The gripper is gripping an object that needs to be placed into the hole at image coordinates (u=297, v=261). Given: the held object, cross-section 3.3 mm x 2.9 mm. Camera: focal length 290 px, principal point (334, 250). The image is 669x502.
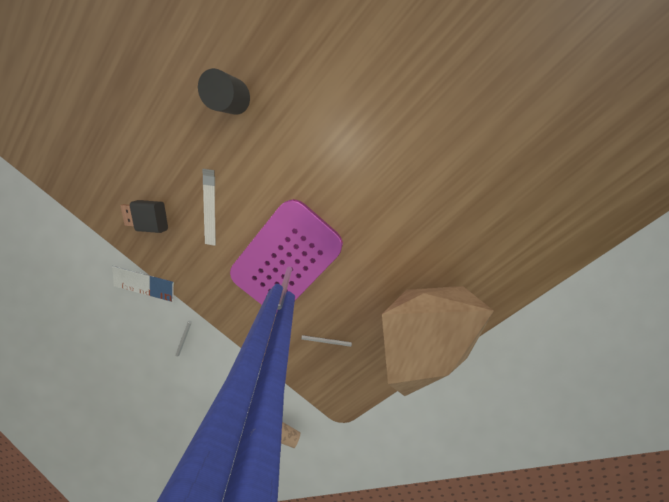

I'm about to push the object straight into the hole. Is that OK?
Not yet. Tilt the object's back end 7° left and 6° up in the image, pivoting on its tip. Move the object 3.5 mm down in the image. Then slide it straight in.
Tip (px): (289, 268)
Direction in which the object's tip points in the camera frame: [0.00, -0.44, 0.90]
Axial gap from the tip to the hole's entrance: 19.5 mm
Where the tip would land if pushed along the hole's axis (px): (297, 256)
